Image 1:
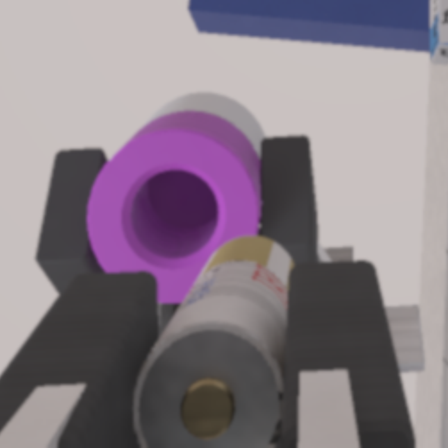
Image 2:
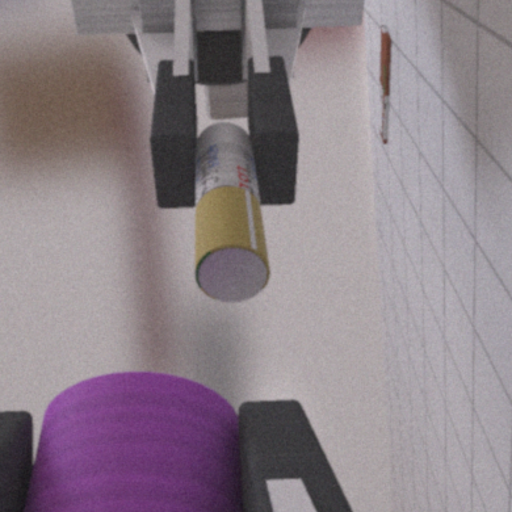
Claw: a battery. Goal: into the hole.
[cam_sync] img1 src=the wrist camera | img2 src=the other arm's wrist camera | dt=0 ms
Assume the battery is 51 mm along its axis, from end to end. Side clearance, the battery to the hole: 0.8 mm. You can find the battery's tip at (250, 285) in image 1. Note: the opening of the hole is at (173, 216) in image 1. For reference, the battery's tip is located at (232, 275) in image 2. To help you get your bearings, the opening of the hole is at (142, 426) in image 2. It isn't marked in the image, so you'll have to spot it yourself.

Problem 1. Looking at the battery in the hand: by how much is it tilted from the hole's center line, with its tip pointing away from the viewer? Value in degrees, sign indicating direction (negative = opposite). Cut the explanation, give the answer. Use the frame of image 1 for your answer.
8

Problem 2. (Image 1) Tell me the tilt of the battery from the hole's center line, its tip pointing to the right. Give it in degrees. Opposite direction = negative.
3

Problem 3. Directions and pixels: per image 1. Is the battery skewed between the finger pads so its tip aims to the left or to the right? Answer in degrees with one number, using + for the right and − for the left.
1
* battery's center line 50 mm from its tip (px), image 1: (208, 405)
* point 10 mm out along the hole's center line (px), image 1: (164, 233)
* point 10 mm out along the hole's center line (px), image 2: (146, 369)
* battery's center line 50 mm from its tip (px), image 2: (223, 146)
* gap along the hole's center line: 27.6 mm
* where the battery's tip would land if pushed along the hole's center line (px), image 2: (239, 413)
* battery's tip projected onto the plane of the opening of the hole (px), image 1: (259, 228)
